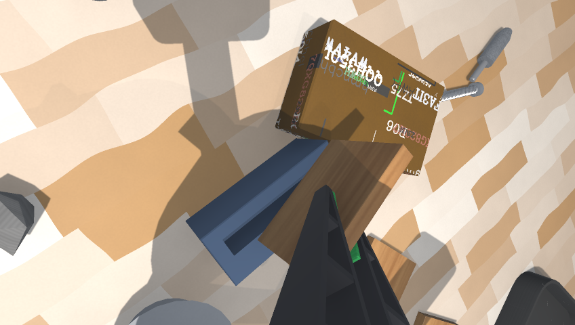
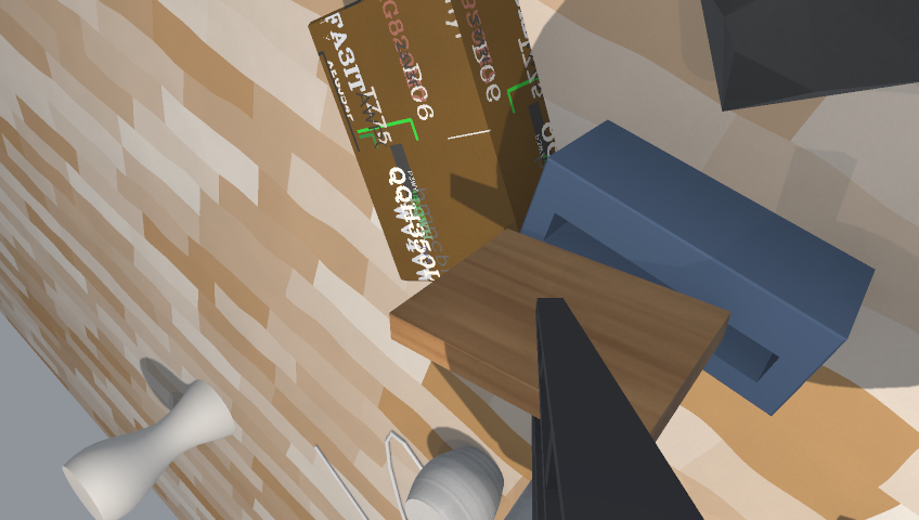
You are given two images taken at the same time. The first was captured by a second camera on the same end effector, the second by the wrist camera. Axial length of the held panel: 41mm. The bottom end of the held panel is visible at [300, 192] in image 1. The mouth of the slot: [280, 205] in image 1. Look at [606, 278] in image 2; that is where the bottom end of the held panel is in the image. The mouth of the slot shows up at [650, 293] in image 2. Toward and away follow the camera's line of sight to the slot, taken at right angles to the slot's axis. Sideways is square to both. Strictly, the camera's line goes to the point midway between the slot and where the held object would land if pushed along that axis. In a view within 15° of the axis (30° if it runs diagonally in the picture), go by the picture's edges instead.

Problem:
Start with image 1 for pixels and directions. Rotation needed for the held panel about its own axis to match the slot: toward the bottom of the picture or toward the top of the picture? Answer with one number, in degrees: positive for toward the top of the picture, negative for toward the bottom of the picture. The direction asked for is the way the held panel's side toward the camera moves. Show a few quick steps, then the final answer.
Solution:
Across its leading end, its midline runs from [262, 244] to [335, 144]
Matched to the slot, that would run from [251, 232] to [344, 156]
So it's rolled about 16° toward the bottom of the picture
So: 16
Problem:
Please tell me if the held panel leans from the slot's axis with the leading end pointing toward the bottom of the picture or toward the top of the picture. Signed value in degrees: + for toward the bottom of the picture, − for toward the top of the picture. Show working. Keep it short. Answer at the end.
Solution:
Leading end at [300, 192]
30 mm back along its center line: [344, 207]
If it were straight, that would be at [344, 207]
The difference has a component of 0.0 px toward the top of the picture
At about 2.97 px/mm, that's 0.0 / 2.97 = 0.0 mm
Its rear end leans asin(0.0 / 30) = 0° that way
So: 0
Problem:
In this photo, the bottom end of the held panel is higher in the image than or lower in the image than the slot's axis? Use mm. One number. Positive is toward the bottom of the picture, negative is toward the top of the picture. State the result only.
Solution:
-8.0
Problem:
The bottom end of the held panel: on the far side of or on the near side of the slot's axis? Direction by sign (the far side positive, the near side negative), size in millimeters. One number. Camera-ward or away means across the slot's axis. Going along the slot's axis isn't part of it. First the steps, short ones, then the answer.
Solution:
Image 1: leading end at [300, 192], slot at [280, 205]
Image 2: leading end at [606, 278], slot at [650, 293]
Let g be the gap along the axis, d the offset away from image 1's camera, and s the offset downward in image 1
s ≈ -8.0 mm
In image 1 it looks 5.3 mm out along the axis: 0.48 g + 0.87 d + 0.05 s = 5.3
In image 2 it looks 3.4 mm out along the axis: 0.62 g - 0.6 d - 0.51 s = 3.4
Solving: g = 3.4 mm, d = 4.7 mm
So: 4.7
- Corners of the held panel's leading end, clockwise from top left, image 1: [331, 139], [340, 149], [268, 248], [257, 239]
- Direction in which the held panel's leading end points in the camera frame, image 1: [-0.46, -0.09, 0.89]
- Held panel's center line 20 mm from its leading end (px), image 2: [560, 324]
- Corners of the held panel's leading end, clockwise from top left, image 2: [507, 228], [731, 311], [723, 337], [506, 251]
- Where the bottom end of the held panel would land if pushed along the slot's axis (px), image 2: [613, 271]
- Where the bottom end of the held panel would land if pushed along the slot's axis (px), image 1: [296, 190]
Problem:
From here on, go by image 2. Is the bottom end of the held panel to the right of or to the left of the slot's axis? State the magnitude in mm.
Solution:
9.0 mm left
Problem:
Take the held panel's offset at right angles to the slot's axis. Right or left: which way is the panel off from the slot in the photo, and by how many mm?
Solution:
Left, 9.0 mm
